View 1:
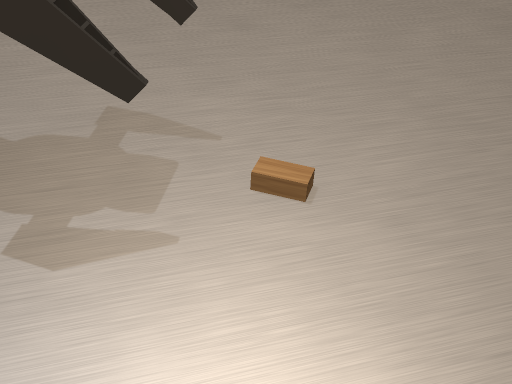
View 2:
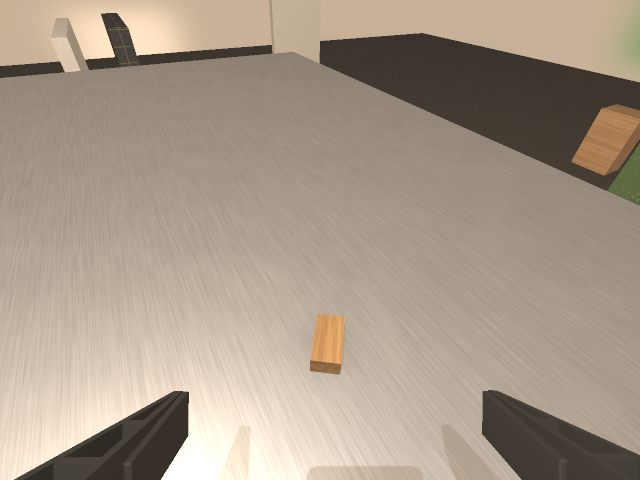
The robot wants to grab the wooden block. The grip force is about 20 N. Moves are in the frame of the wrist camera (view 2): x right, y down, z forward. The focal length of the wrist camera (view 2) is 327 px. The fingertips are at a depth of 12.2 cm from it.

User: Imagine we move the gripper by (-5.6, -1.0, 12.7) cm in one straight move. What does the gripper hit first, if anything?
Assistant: The wooden block

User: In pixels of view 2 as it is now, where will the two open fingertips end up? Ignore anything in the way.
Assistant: (182, 311) and (325, 311)
